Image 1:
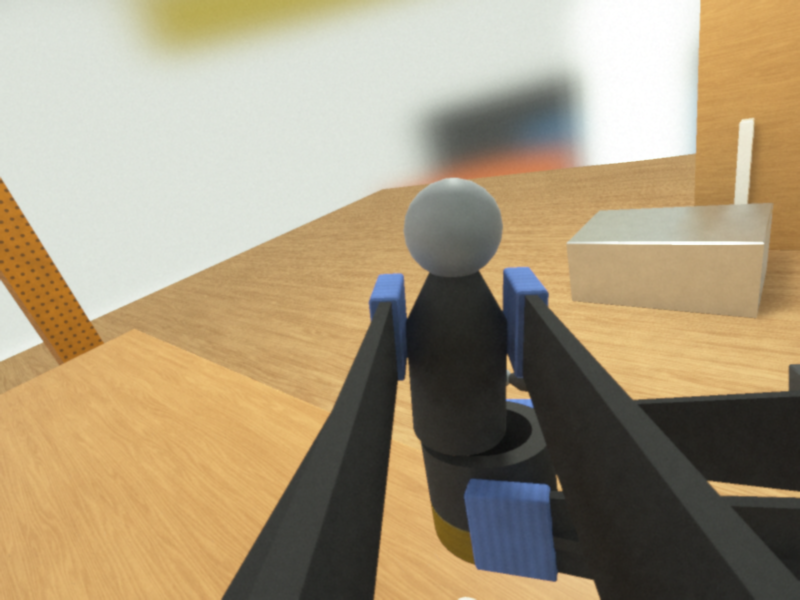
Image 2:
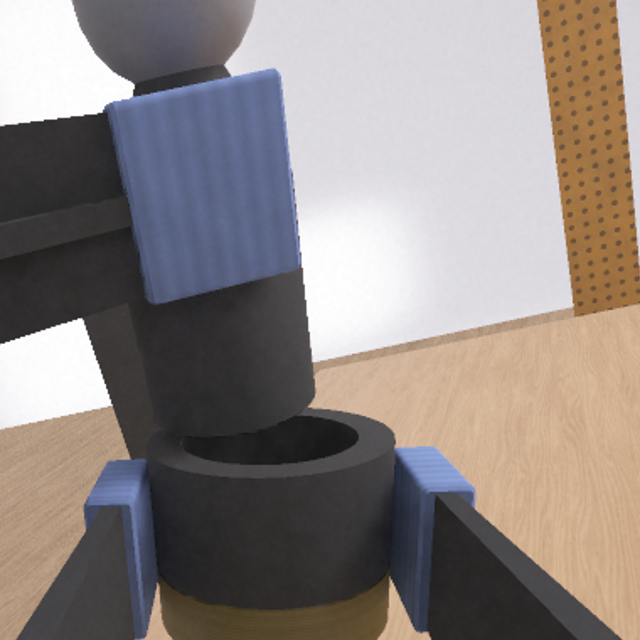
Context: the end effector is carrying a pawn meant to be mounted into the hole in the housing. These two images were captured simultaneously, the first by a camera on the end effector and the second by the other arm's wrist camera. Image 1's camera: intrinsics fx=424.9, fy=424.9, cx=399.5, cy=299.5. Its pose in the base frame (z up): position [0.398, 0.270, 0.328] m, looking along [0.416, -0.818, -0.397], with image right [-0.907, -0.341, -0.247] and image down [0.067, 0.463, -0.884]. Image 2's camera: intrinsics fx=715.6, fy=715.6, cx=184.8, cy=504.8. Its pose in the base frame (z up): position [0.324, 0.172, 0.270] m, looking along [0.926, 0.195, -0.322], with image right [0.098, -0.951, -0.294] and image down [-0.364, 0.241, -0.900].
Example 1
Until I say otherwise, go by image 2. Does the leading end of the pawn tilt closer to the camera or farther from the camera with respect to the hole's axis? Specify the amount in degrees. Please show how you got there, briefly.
If it were straight, the pawn would be seen about 76° from end-on
It's seen about 69° from end-on
Its rear end leans 76 - 69 = 7° closer to the camera, so its leading end points farther from the camera
=> Farther, 7°

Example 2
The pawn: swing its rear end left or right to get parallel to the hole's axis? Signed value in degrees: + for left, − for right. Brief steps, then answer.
Leading end at x=233, y=404
50 mm back along its center line: x=172, y=34
If it were straight, that would be at x=217, y=36
The difference has a component of 42.4 px left
At about 7.75 px/mm, that's 42.4 / 7.75 = 5.5 mm
Its rear end leans asin(5.5 / 50) = 6° that way, so its leading end points right
=> -6

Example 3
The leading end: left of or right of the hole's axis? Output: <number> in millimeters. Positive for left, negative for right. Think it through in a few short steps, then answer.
Leading end at x=233, y=404, hole at x=268, y=437
Gap along the axis ≈ 3.9 mm
Pushed straight in, it lands at x=234, y=428
Its miss has a component of 33.2 px left
Scale that way ≈ 6.43 px/mm
Offset = 33.2 / 6.43 = 5.2 mm
=> 5.2

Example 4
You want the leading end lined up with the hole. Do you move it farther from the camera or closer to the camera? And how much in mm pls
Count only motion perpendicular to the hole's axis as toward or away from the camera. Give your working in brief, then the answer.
Image 2: leading end at x=233, y=404, hole at x=268, y=437
Image 1: leading end at x=458, y=425, hole at x=483, y=429
Let g be the gap along the axis, d the offset away from image 2's camera, and s the offset to the right in image 2
s ≈ -5.2 mm
In image 2 it looks 5.3 mm out along the axis: 0.96 g + 0.28 d + 0.01 s = 5.3
In image 1 it looks -6.8 mm across the axis (right is positive): -0.97 d + 0.25 s = -6.8
Solving: g = 3.9 mm, d = 5.7 mm
=> Closer, 5.7 mm
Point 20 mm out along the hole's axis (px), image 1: x=475, y=364
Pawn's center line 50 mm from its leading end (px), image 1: x=453, y=252
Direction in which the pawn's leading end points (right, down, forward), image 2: [0.18, 0.86, 0.47]
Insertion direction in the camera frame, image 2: [0.07, 0.93, 0.36]
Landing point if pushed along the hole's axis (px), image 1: x=460, y=437
